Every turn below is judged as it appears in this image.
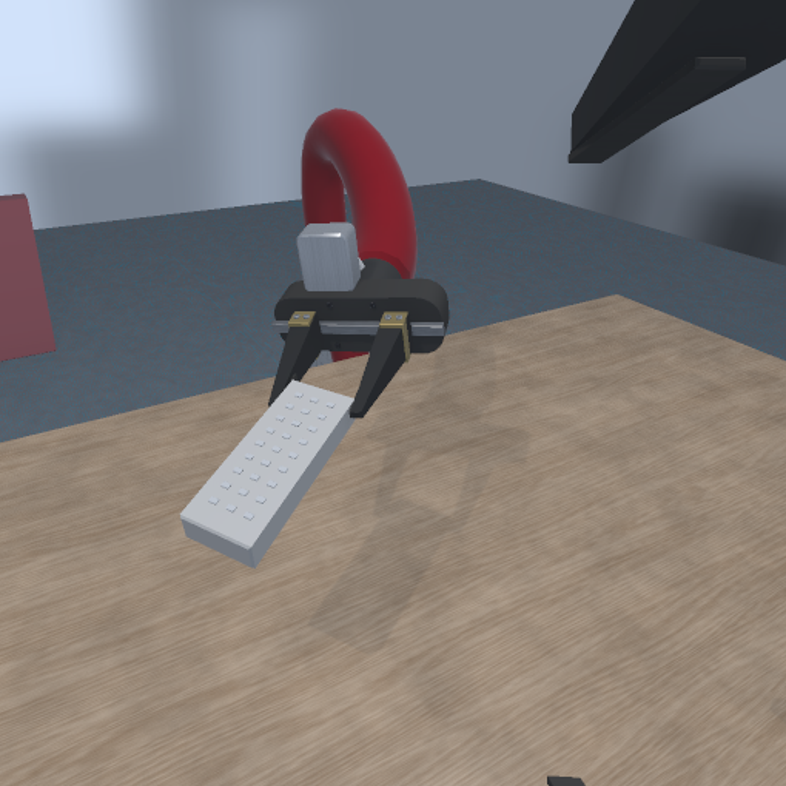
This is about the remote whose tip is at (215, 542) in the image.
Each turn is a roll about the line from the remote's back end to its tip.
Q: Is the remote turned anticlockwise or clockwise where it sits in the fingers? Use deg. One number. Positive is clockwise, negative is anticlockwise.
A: +8.5
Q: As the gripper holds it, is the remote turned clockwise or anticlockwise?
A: Clockwise
